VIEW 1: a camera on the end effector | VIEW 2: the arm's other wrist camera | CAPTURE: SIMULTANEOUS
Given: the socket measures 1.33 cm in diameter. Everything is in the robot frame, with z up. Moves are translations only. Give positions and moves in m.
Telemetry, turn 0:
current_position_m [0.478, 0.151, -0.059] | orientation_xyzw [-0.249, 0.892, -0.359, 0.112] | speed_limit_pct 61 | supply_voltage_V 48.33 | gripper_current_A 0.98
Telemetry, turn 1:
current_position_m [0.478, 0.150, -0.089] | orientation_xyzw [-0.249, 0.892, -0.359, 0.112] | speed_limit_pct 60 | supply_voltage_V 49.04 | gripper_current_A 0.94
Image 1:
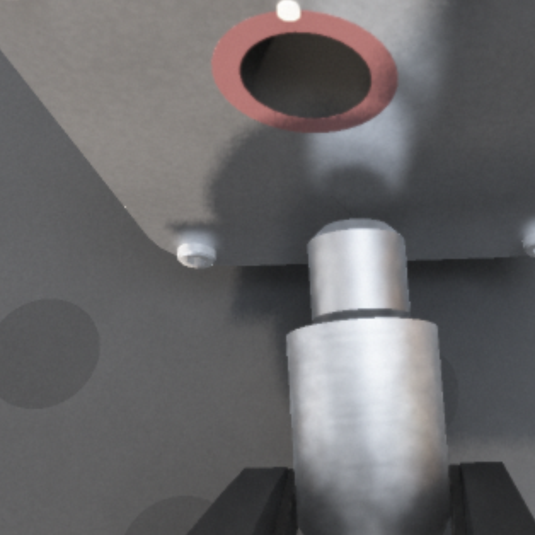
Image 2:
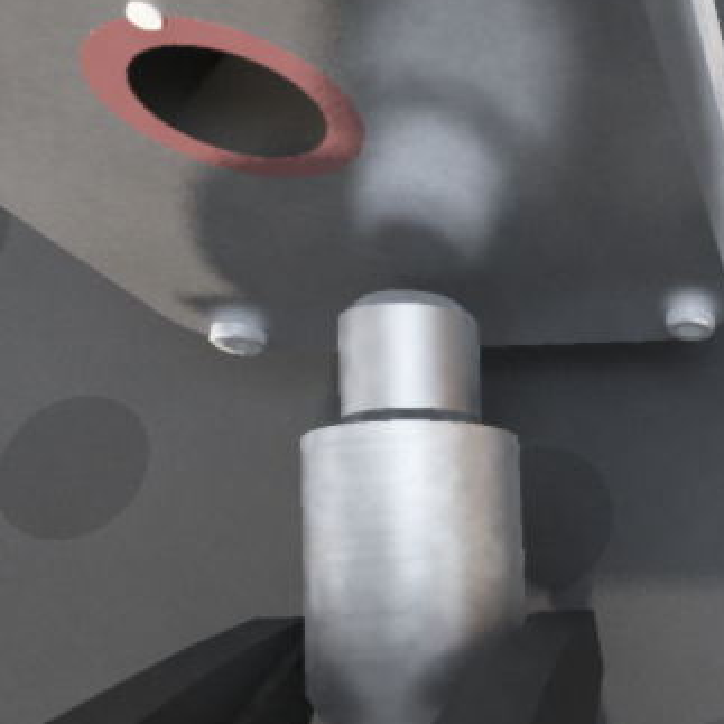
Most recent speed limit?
60%
